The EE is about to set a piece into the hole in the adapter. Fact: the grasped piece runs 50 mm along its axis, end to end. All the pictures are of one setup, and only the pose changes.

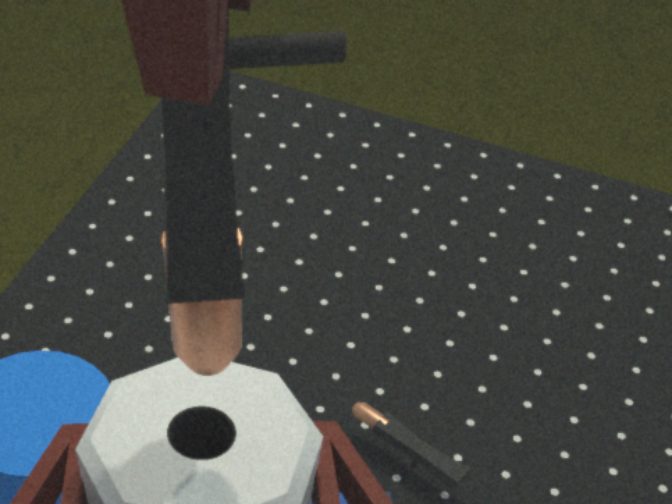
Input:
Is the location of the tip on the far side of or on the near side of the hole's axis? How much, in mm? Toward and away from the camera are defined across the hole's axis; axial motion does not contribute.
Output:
1.3 mm to the far side
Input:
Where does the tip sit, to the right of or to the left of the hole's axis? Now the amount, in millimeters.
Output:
0.6 mm right
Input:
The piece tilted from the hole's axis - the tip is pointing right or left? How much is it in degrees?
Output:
2 degrees right
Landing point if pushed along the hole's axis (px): (207, 422)
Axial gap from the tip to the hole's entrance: 9.7 mm

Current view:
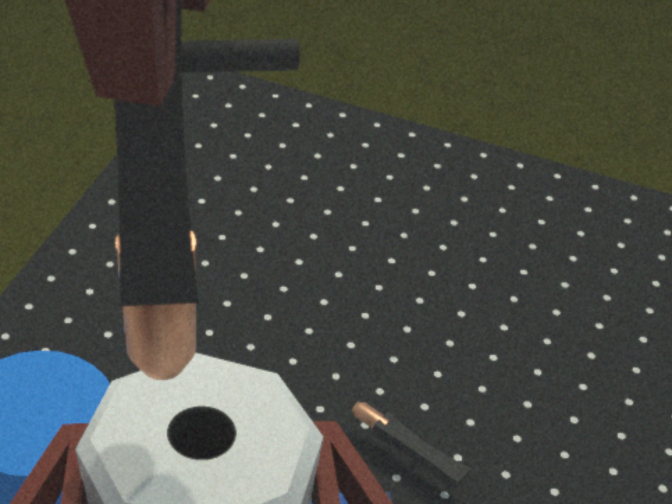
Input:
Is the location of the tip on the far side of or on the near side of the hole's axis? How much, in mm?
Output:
0.9 mm to the far side
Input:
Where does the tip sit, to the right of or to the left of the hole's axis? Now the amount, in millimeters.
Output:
3.8 mm left
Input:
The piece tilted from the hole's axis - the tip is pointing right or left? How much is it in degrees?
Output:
0 degrees
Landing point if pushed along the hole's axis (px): (165, 426)
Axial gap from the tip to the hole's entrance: 9.6 mm

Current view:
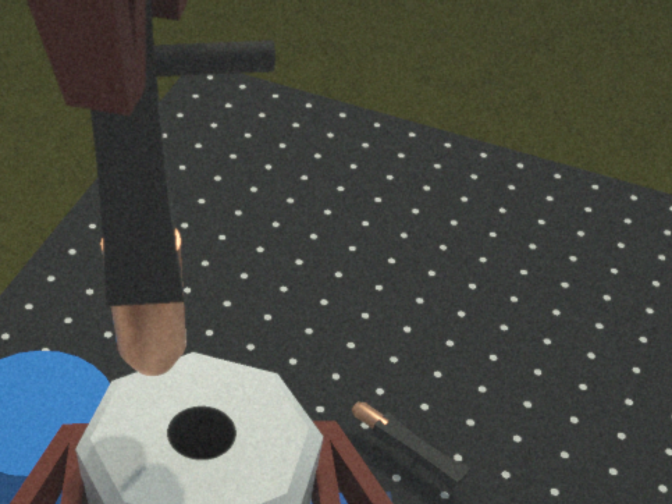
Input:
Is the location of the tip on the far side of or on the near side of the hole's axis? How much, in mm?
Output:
1.9 mm to the far side
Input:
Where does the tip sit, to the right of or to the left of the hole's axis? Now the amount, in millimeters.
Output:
4.7 mm left
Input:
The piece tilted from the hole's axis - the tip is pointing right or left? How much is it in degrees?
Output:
2 degrees right
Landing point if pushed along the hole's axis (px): (157, 419)
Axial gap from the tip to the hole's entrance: 9.3 mm

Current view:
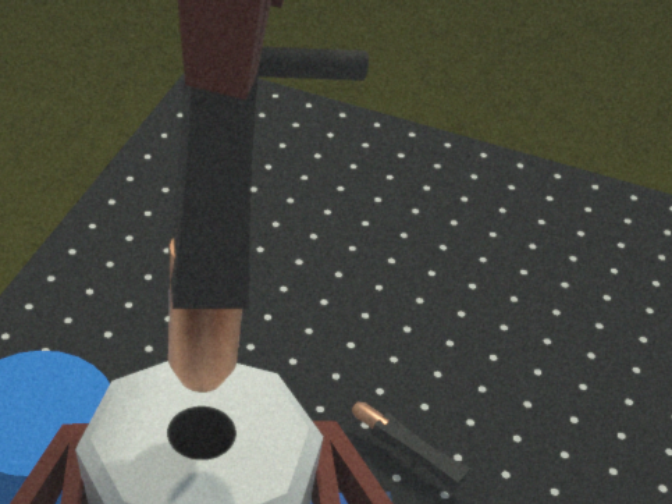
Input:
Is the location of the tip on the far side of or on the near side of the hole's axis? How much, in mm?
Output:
0.0 mm
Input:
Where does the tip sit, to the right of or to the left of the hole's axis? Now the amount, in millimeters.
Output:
0.0 mm
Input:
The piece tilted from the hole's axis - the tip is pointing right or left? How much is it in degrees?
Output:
3 degrees left
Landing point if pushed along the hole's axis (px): (201, 432)
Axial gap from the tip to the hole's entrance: 8.6 mm

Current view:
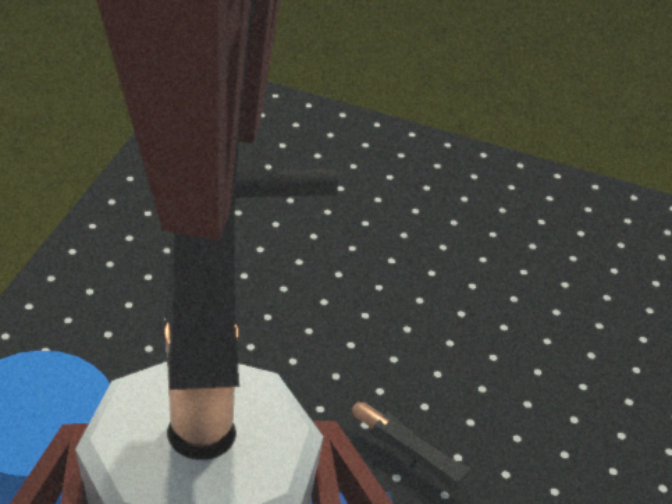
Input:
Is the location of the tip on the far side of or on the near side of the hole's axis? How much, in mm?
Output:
0.0 mm
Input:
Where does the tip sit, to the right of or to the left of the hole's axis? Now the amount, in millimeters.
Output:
0.0 mm
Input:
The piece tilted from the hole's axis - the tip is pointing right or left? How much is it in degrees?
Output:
0 degrees
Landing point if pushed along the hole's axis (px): (201, 432)
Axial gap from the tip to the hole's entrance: 0.1 mm

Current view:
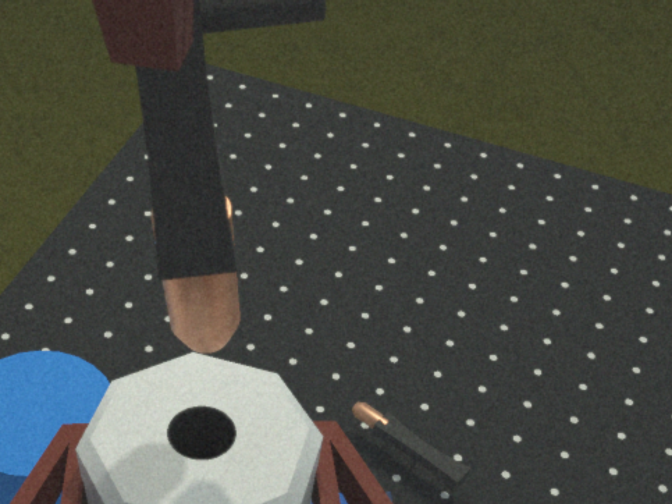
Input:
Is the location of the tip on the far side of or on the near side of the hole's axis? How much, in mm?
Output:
2.1 mm to the far side
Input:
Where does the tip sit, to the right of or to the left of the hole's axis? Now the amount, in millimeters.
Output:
0.5 mm right
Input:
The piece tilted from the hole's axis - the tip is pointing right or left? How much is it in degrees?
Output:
5 degrees right
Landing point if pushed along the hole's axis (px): (206, 417)
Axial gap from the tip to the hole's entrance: 12.1 mm

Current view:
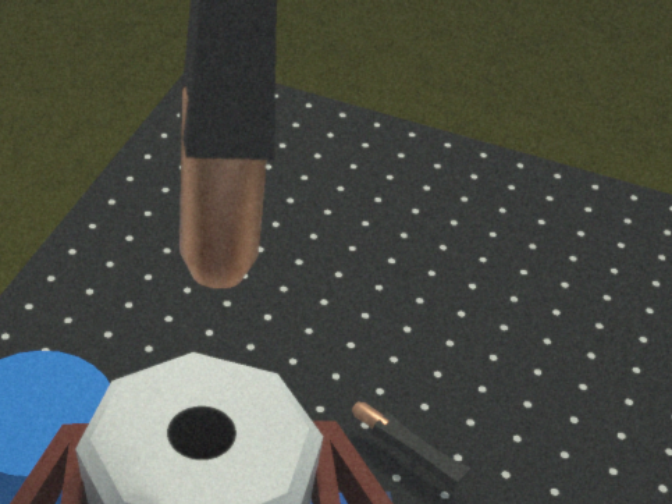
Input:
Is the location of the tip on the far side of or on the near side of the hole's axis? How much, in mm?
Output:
0.3 mm to the near side
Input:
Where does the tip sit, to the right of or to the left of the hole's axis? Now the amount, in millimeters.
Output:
1.4 mm right
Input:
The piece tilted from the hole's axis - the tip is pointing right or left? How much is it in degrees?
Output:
2 degrees left
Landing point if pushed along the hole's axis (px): (214, 434)
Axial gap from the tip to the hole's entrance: 21.7 mm

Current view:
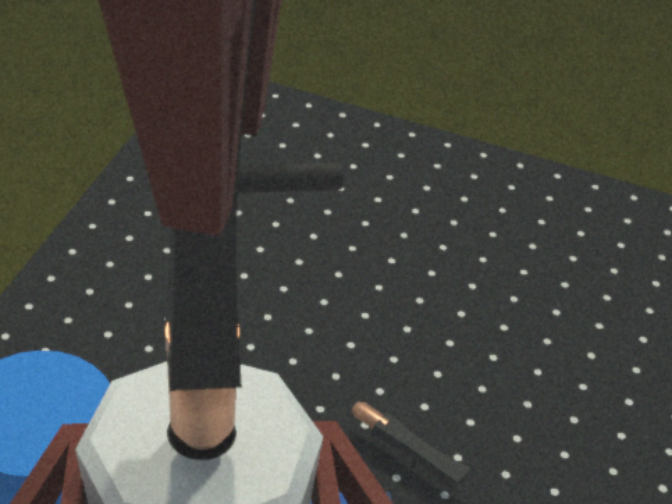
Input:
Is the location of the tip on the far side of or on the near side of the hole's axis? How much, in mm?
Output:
1.5 mm to the near side
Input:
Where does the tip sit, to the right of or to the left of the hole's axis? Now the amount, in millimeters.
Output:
0.1 mm right
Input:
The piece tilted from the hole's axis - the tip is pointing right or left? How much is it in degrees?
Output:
0 degrees
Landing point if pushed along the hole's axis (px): (202, 443)
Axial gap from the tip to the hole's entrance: 1.7 mm
